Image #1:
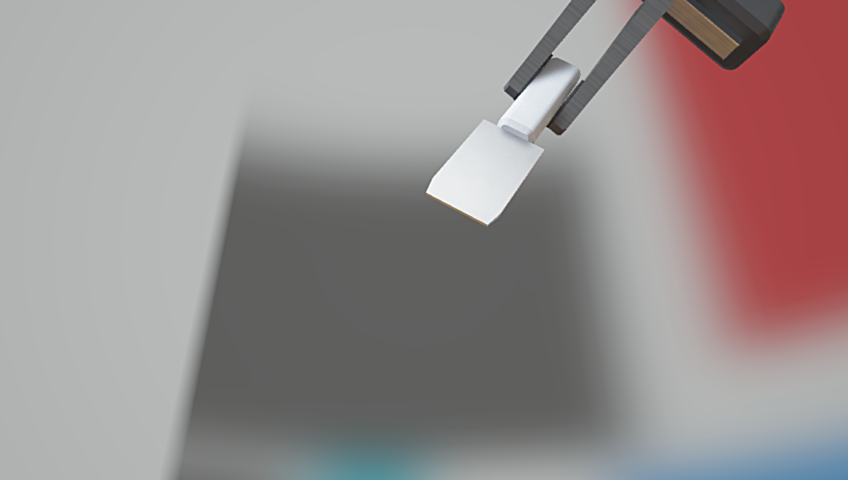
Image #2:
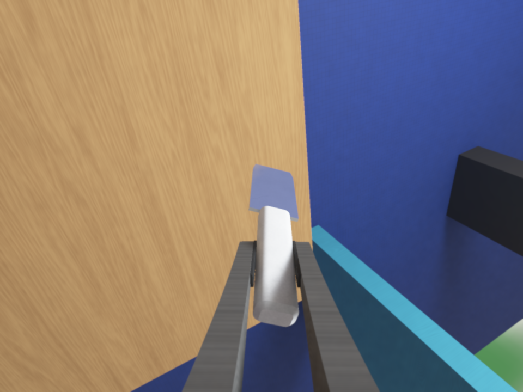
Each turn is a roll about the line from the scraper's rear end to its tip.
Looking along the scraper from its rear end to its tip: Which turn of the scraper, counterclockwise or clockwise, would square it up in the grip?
counterclockwise

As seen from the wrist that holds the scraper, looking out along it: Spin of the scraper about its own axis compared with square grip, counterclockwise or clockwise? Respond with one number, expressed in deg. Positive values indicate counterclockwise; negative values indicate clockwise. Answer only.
-15
